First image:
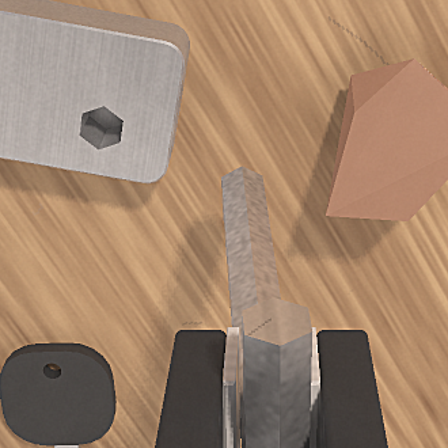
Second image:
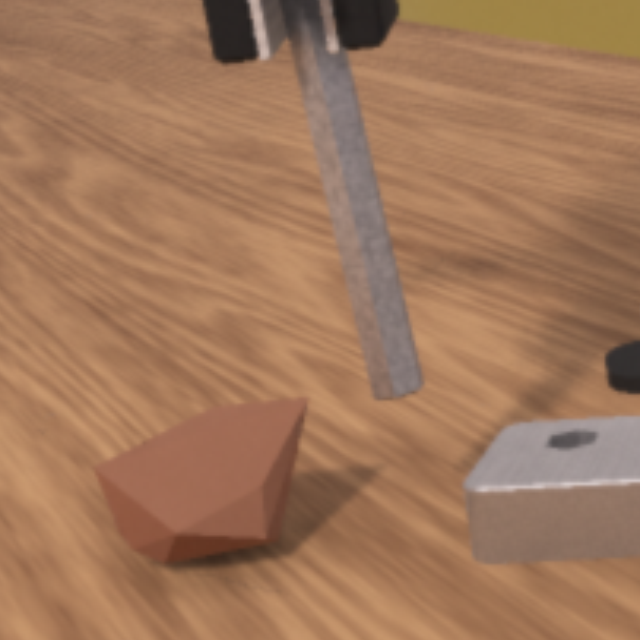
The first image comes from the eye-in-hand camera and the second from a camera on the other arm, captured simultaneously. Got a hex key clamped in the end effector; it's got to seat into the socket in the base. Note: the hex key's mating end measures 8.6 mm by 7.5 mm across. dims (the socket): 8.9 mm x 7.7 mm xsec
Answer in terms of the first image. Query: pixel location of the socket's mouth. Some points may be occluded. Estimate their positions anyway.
(101, 128)

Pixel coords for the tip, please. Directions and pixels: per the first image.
(241, 185)

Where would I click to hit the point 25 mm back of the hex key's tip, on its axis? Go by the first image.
(250, 264)

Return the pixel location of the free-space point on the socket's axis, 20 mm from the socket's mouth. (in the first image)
(81, 171)

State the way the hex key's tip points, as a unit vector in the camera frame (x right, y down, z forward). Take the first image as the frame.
[-0.08, -0.48, 0.87]

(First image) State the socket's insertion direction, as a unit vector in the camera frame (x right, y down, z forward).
[0.02, -0.39, 0.92]

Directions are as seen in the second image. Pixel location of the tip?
(399, 394)

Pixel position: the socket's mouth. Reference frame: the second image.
(572, 439)

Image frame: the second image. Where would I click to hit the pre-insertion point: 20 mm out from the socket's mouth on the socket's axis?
(557, 319)

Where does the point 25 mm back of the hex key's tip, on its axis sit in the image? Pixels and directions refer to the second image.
(364, 243)

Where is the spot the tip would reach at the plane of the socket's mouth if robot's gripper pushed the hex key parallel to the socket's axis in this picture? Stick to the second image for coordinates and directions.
(407, 443)

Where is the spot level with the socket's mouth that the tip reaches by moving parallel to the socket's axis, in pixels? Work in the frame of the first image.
(243, 166)

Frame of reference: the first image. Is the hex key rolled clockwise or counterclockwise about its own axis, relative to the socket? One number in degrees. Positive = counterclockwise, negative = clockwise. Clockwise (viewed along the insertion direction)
11

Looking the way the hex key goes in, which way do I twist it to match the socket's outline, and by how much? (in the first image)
Clockwise, 11°

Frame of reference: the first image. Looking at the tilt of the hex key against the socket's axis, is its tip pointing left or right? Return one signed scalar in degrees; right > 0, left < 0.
-7

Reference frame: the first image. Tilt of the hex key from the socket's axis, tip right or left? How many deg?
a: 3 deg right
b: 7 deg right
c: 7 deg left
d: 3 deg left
c

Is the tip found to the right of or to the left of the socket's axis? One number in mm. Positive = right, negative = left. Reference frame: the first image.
27.7

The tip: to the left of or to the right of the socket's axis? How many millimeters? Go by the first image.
right, 27.7 mm

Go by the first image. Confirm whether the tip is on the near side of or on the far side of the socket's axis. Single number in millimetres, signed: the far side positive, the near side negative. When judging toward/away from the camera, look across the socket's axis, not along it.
0.2

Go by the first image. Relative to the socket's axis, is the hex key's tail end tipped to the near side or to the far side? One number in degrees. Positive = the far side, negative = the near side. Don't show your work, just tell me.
4

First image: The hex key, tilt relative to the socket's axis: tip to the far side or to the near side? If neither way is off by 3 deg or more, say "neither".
near side

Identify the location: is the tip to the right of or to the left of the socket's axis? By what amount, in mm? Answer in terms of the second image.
left, 25.5 mm

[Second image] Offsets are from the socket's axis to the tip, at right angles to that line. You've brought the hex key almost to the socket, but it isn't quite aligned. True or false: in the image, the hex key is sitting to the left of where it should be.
True
